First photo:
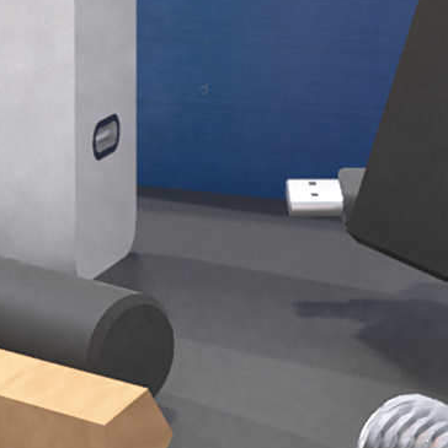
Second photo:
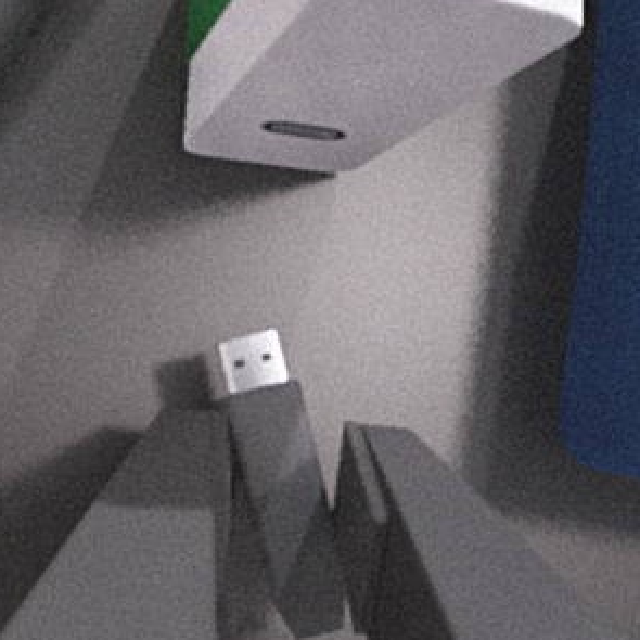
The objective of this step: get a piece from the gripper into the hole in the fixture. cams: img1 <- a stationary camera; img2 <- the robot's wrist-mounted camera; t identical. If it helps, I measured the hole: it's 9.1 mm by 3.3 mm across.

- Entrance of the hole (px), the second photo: [303, 130]
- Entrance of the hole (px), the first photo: [106, 136]

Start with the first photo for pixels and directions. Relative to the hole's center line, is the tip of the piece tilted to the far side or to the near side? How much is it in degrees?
18.0° to the near side

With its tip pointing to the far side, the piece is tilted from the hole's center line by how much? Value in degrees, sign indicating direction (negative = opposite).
-18.0

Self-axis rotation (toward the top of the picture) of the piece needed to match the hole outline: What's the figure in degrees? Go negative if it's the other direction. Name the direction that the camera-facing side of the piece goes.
11.5
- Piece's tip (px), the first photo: [287, 198]
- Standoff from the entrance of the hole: 27 mm
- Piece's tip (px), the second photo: [246, 336]

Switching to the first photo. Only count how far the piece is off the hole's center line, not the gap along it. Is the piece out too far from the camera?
No

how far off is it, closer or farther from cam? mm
closer, 3 mm
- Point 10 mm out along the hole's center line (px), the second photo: [299, 204]
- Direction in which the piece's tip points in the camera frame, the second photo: [-0.25, -0.97, -0.08]

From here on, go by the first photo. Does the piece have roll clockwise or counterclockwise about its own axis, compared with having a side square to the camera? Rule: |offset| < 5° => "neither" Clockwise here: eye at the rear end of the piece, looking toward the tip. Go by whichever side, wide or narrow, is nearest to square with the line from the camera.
Counterclockwise
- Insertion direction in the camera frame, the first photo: [-0.89, -0.06, 0.45]
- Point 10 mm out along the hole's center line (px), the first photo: [175, 141]
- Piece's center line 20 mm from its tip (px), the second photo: [283, 485]
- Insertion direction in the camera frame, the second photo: [0.07, -1.00, -0.04]
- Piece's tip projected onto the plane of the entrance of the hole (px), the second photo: [259, 136]
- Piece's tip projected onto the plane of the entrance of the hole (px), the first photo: [95, 182]
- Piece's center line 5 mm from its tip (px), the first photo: [326, 197]
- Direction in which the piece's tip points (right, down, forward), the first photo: [-0.99, 0.02, 0.15]
